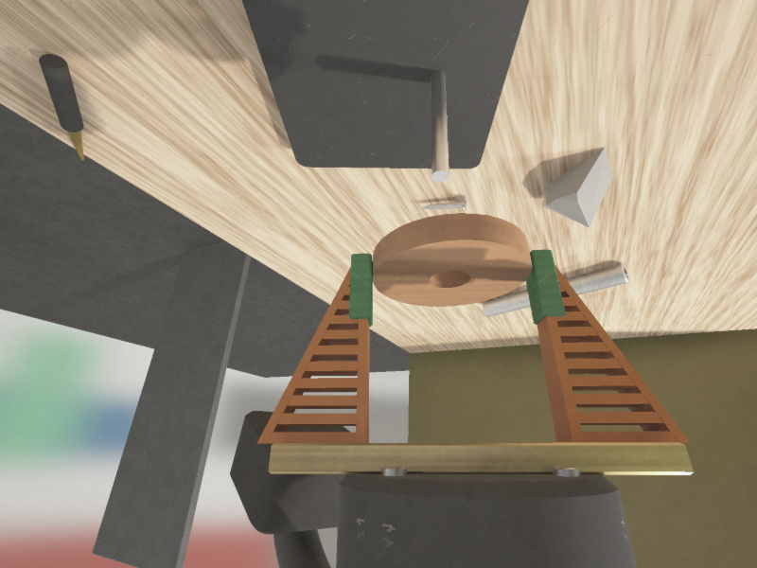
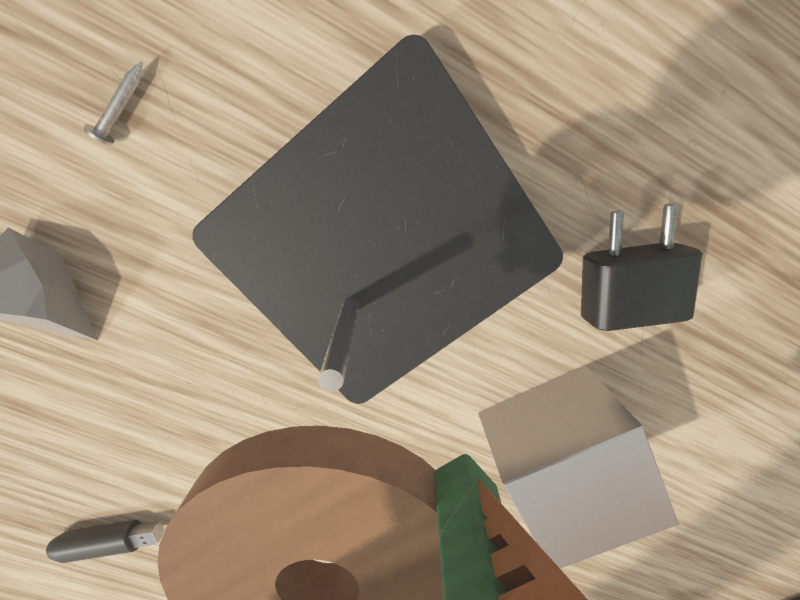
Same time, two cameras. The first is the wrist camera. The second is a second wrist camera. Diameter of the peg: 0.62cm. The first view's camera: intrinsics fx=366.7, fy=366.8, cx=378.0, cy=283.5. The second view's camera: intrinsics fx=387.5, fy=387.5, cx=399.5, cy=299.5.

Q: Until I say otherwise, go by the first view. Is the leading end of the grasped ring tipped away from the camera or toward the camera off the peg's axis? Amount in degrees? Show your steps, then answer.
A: If it were straight, the grasped ring would be seen about 61° from end-on
It's seen about 62° from end-on
Its rear end leans 62 - 61 = 1° away from the camera, so its leading end points toward the camera
Answer: toward, 1 deg
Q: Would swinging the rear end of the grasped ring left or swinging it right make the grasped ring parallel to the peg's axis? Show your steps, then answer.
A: Leading end at [447, 256]
10 mm back along its center line: [450, 286]
If it were straight, that would be at [448, 286]
The difference has a component of 1.7 px right
At about 3.52 px/mm, that's 1.7 / 3.52 = 0.5 mm
Its rear end leans asin(0.5 / 10) = 3° that way, so its leading end points left
Answer: left
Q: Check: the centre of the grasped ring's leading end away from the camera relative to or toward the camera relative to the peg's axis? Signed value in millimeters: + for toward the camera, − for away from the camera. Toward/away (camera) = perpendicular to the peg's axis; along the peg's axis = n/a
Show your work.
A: The first view: leading end at [447, 256], peg at [440, 176]
The second view: leading end at [327, 537], peg at [330, 380]
Let g be the gap along the axis, d the offset away from the first view's camera, and s the offset to the right in the first view
s ≈ 1.6 mm
In the first view it looks 23.1 mm out along the axis: 0.76 g + 0.65 d = 23.1
In the second view it looks 6.0 mm across the axis (right is positive): -0.88 d - 0.47 s = 6.0
Solving: g = 37.0 mm, d = -7.7 mm
Answer: 7.7
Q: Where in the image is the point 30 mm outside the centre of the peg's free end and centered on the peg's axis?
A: [442, 248]
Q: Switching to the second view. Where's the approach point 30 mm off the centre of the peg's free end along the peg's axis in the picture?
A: [306, 473]
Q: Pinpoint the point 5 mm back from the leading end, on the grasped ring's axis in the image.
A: [321, 568]
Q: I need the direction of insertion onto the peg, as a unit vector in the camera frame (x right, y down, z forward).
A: [-0.03, -0.34, 0.94]
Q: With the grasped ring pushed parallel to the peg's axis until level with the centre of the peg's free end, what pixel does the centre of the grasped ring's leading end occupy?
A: [349, 402]
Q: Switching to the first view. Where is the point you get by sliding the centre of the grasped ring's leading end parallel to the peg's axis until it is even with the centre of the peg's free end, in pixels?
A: [444, 161]
